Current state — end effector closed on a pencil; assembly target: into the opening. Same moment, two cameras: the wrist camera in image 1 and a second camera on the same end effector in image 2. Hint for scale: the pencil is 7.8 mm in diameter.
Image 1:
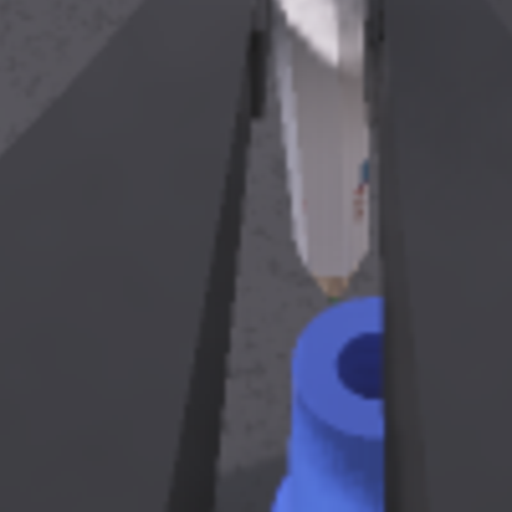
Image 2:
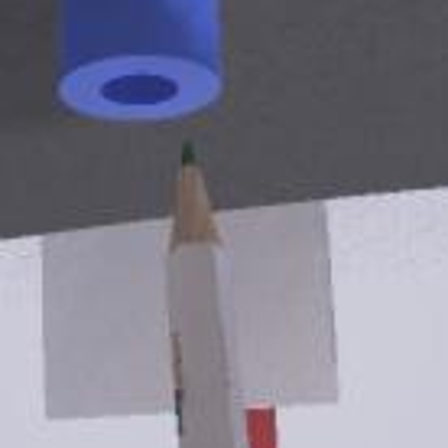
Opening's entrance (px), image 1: (377, 365)
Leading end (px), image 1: (334, 301)
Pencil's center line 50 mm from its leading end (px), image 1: (322, 86)
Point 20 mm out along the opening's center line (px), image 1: (388, 271)
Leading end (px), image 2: (187, 143)
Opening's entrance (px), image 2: (139, 90)
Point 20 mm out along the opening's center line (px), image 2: (142, 249)
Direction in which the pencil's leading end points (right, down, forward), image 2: [-0.12, -0.95, 0.30]
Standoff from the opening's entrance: 0.0052 m
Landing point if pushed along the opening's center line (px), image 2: (186, 105)
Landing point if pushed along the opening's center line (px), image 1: (333, 324)
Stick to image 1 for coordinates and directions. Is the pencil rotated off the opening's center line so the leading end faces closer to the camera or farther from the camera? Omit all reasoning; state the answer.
Farther
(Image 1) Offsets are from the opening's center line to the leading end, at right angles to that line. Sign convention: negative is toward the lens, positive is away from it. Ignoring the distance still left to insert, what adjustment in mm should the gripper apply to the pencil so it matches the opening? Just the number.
-5.4
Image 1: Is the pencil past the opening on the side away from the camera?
Yes
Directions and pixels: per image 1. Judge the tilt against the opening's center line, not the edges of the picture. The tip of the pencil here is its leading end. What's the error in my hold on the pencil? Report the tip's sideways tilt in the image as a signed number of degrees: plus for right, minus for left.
2.2°
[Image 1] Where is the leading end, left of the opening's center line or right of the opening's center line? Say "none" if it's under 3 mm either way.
Left
